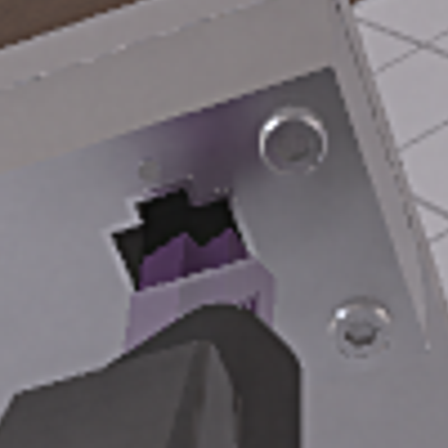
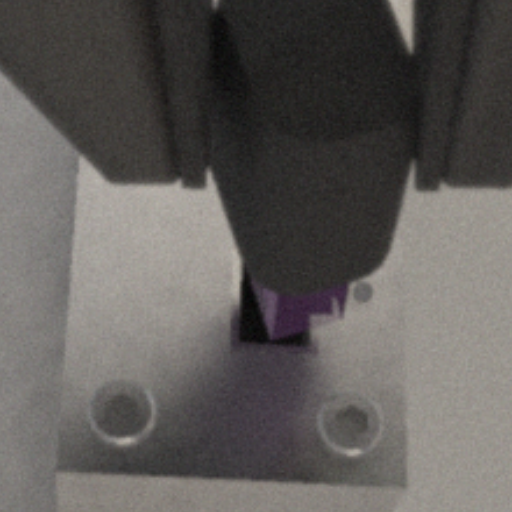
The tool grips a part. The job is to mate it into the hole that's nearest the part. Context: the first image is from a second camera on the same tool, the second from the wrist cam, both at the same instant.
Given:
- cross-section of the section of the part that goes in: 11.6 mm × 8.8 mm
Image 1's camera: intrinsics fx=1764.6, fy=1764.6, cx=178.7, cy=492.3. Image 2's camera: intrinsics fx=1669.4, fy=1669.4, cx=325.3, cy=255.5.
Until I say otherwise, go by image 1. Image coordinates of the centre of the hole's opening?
(180, 245)

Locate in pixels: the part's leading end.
(202, 285)

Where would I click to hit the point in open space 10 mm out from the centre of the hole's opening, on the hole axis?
(174, 298)

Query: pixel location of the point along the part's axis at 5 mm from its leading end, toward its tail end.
(199, 316)

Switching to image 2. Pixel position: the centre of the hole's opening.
(275, 287)

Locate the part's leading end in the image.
(286, 274)

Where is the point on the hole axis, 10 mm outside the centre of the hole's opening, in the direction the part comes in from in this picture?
(287, 243)

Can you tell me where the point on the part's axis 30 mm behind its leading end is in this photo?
(310, 100)

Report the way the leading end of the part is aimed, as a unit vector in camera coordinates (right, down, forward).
[-0.08, 0.44, 0.90]

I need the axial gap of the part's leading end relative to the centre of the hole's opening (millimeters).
9.3 mm

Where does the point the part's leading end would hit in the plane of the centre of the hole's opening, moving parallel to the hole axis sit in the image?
(275, 313)

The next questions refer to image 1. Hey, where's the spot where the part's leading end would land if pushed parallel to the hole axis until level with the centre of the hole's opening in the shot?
(206, 236)

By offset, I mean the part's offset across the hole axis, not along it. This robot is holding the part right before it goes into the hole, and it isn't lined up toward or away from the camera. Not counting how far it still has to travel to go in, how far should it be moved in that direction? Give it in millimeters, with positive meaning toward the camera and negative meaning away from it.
-1.2 mm

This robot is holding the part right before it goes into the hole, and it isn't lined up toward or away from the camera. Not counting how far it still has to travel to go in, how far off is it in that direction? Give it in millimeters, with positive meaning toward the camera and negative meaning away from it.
+1.2 mm

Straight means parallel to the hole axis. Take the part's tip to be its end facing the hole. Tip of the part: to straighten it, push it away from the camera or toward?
Away

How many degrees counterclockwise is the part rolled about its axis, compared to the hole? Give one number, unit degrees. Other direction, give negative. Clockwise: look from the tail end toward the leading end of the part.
19

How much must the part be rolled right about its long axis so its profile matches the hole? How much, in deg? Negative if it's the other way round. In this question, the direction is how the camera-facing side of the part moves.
19

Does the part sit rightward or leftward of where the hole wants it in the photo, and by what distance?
Rightward, 2.4 mm

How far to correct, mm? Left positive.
2.4 mm
